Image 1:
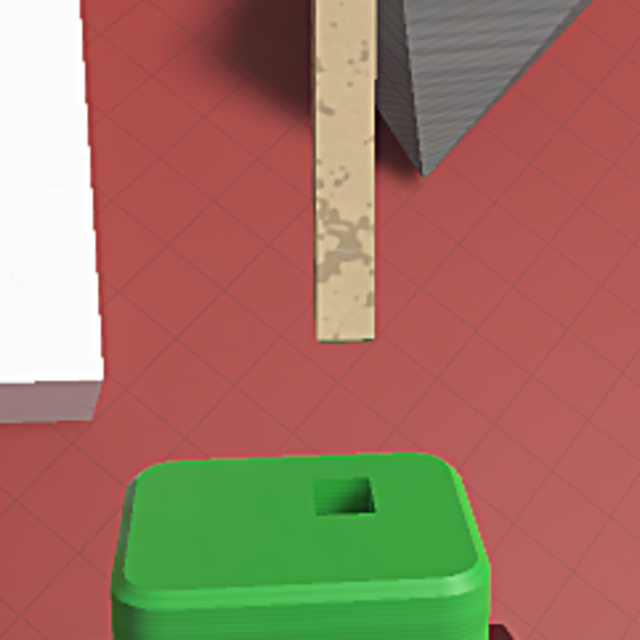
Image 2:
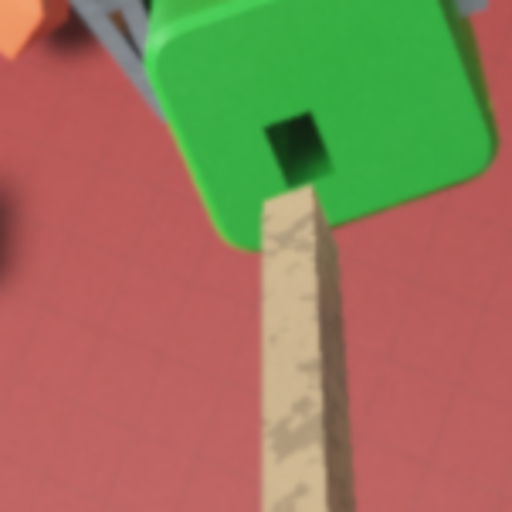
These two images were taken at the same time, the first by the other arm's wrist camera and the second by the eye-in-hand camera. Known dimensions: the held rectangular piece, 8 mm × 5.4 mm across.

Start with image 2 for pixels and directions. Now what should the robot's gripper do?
It's lined up and straight, so push it straight in.
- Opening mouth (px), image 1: (343, 495)
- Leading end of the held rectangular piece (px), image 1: (343, 331)
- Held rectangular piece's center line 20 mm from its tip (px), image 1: (342, 132)
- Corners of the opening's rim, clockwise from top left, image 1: (311, 479), (369, 477), (376, 513), (315, 515)
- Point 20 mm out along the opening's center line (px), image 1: (343, 307)
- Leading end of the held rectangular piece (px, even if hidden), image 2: (301, 222)
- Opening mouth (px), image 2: (299, 150)
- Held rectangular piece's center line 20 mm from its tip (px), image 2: (304, 321)
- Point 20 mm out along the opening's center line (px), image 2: (301, 234)
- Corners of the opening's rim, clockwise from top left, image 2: (261, 127), (310, 109), (337, 172), (288, 189)
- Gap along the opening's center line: 17 mm
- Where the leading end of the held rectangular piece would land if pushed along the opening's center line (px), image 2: (299, 150)
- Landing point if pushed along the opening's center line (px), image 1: (343, 495)
